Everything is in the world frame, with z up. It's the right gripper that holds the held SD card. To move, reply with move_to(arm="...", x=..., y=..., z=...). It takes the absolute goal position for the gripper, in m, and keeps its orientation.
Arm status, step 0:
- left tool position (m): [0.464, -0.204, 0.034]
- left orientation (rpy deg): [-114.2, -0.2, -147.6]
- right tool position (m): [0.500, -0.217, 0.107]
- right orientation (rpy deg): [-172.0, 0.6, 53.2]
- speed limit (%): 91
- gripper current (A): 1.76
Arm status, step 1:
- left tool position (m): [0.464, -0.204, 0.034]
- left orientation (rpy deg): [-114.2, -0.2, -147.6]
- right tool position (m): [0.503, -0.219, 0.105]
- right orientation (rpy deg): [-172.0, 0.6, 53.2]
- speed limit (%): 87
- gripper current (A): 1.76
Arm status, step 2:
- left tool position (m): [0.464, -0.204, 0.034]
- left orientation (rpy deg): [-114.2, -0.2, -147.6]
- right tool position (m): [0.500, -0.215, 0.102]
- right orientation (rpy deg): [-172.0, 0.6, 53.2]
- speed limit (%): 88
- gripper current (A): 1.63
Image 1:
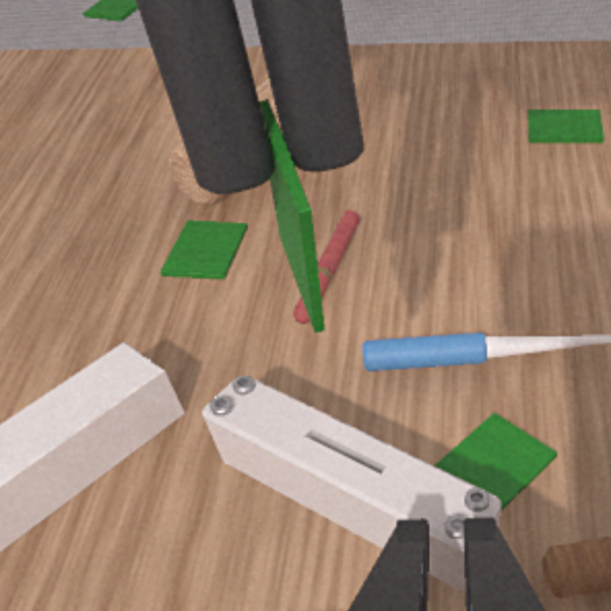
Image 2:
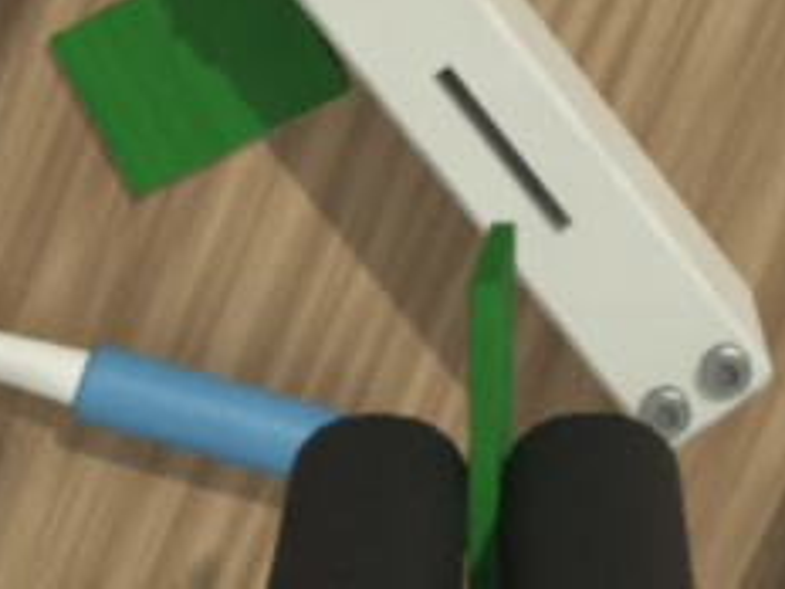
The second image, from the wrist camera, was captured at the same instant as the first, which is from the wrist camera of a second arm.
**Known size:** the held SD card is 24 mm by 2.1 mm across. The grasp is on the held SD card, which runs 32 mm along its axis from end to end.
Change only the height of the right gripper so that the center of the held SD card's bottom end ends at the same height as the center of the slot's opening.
move_to(arm="right", x=0.500, y=-0.215, z=0.048)
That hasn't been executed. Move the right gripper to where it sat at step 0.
move_to(arm="right", x=0.500, y=-0.217, z=0.107)
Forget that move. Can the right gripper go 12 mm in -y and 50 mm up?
move_to(arm="right", x=0.500, y=-0.227, z=0.152)
